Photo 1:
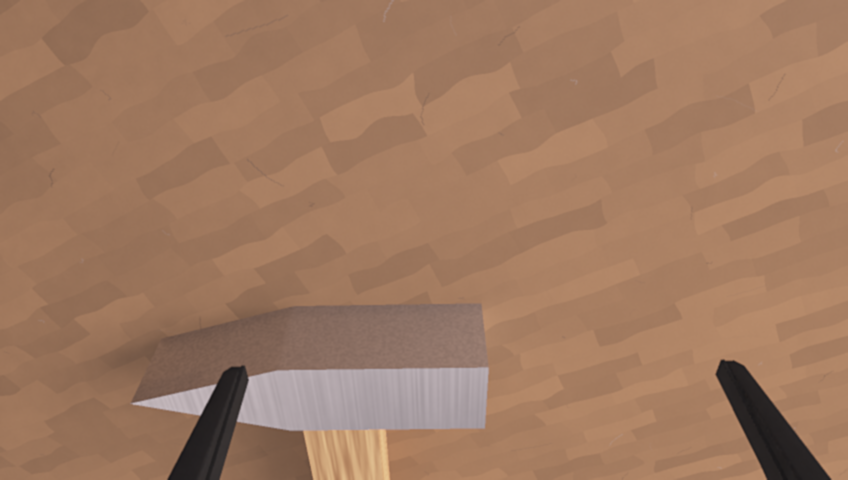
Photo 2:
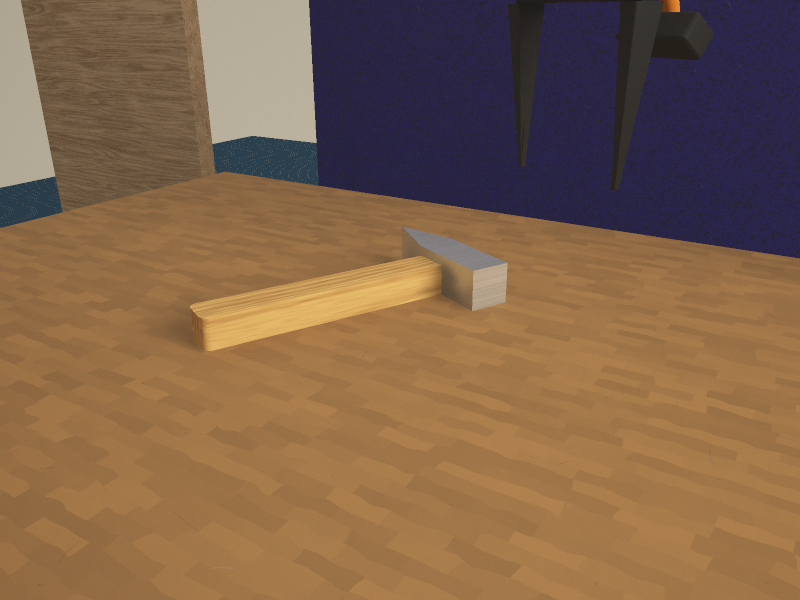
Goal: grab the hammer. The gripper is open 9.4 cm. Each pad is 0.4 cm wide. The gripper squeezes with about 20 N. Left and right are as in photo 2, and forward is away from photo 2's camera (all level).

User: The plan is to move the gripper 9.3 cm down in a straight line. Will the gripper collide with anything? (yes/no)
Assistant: yes
